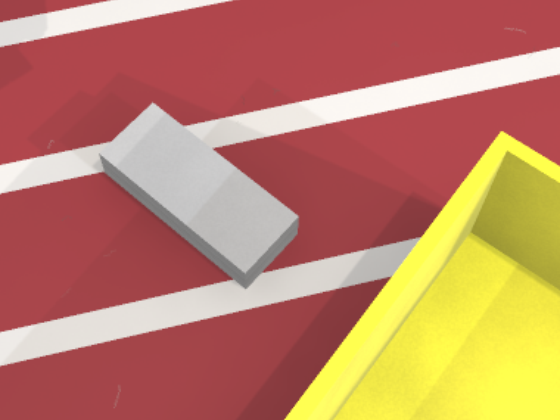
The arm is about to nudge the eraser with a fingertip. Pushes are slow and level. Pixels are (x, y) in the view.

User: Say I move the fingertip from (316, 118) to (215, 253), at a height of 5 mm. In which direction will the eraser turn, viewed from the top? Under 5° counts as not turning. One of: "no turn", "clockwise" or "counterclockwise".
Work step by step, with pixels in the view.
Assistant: In the view, it goes mostly down.
The center of mass is at (198, 193).
The push's line passes right of the center of mass.
Pushing down, right of the center of mass, turns it clockwise.
Answer: clockwise
